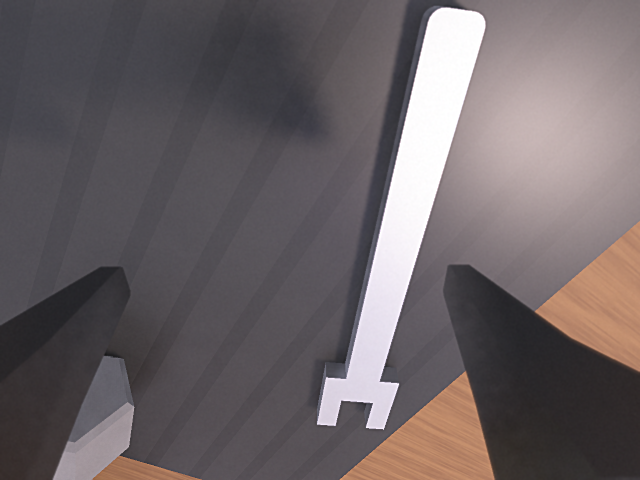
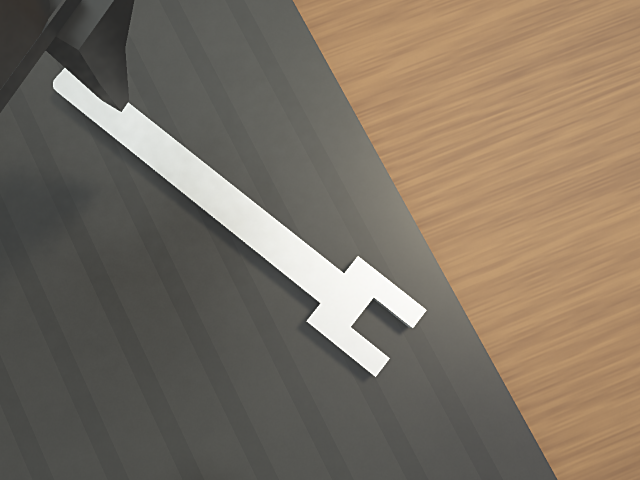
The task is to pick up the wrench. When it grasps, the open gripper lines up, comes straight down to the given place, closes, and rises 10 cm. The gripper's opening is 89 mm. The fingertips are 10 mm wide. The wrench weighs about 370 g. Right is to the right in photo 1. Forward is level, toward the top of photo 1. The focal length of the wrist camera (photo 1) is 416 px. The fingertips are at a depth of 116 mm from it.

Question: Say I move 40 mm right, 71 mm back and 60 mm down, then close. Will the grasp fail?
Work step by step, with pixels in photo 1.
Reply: Open fingertips: (290, 318) and (471, 317)
Their height above the table: 5 mm
Way in: clear.
The fingers overlap it by 5 mm from their tips.
Width at the pads: 19 mm
Once gripped, the pads press on it about 5° from head-on.
Weight: about 370 g
Center of mass: (382, 292), 16 mm horizontally from the middle of where it's gripped
The pads can hold that.
Answer: No

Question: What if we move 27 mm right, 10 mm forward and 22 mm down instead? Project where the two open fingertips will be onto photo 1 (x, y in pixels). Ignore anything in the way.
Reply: (232, 209) and (518, 207)

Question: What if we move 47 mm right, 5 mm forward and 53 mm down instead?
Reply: (300, 183) and (535, 182)

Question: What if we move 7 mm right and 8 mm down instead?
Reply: (160, 263) and (462, 261)
